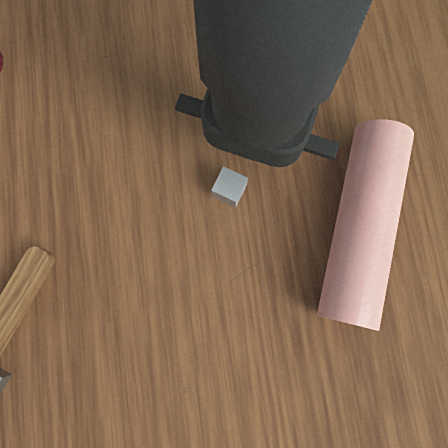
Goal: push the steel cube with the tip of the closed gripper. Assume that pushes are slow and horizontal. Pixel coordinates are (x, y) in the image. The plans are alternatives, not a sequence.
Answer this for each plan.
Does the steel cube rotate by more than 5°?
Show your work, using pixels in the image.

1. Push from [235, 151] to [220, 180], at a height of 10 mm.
Center of mass: [229, 187]
Looking along the push, its line passes 9 mm right of the center of mass.
Pushing on the right turns it counterclockwise.
Answer: Yes.

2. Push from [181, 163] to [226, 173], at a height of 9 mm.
Center of mass: [229, 187]
Looking along the push, its line passes 11 mm left of the center of mass.
Pushing on the left turns it clockwise.
Answer: Yes.

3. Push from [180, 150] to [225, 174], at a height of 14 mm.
Center of mass: [229, 187]
Looking along the push, its line passes 7 mm left of the center of mass.
Pushing on the left turns it clockwise.
Answer: Yes.
